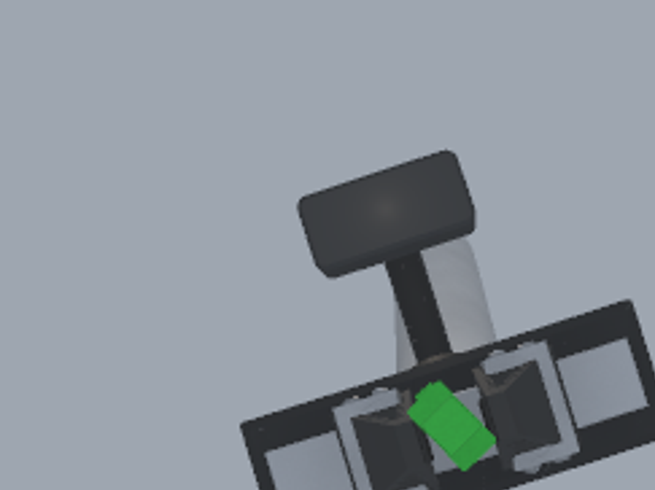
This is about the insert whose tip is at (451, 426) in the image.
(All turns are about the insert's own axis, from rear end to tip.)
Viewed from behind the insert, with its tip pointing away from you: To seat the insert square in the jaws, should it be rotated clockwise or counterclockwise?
Counterclockwise

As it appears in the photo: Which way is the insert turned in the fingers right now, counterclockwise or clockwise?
Counterclockwise

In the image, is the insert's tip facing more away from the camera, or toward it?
Toward

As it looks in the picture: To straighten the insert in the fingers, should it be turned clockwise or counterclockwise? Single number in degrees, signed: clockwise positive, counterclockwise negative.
26.7
